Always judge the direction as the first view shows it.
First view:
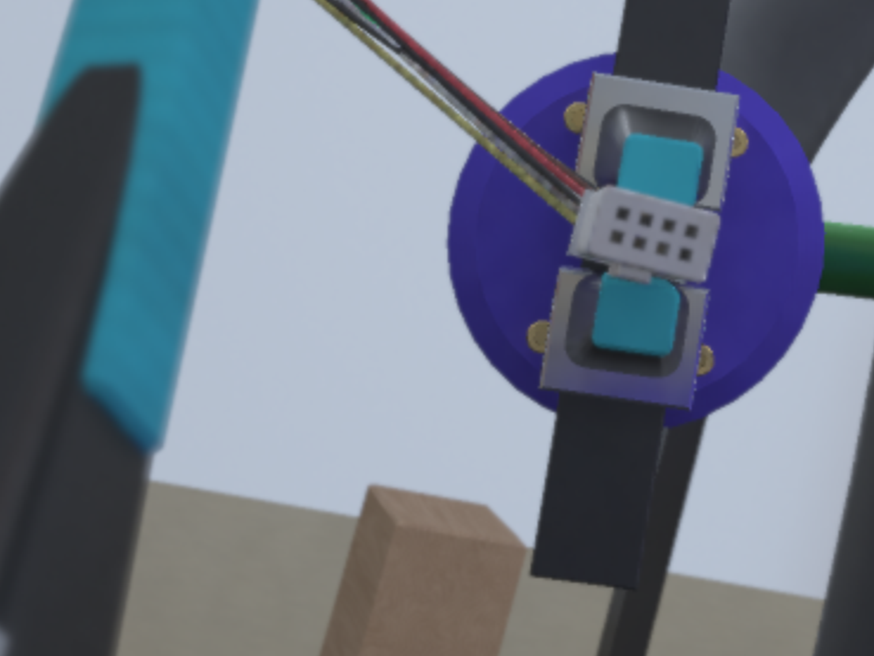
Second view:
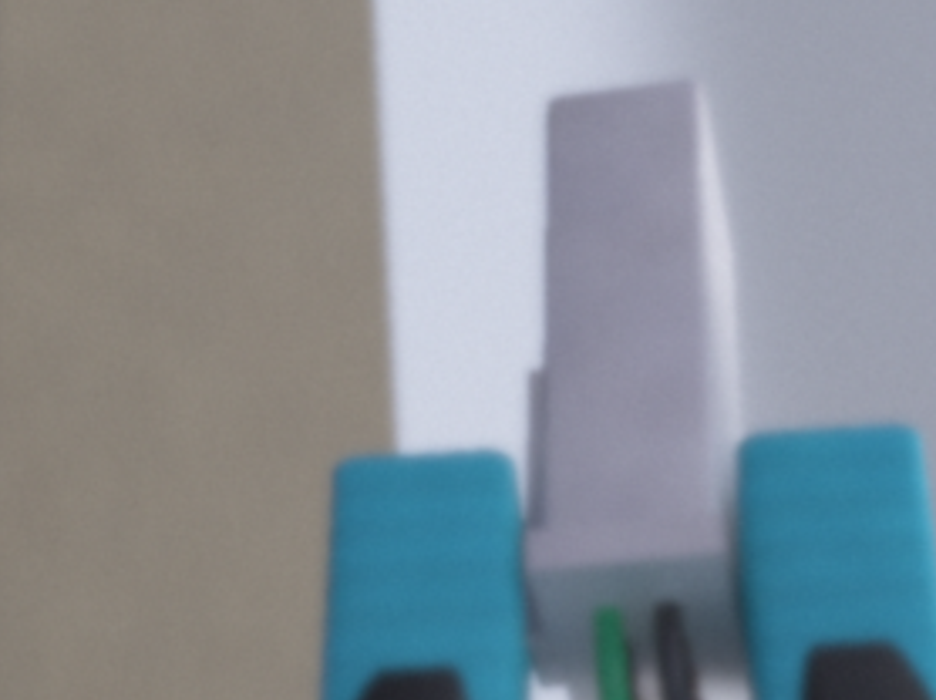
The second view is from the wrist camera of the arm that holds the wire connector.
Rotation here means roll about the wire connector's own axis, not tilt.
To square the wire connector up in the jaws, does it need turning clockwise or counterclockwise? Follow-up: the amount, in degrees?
6 degrees counterclockwise
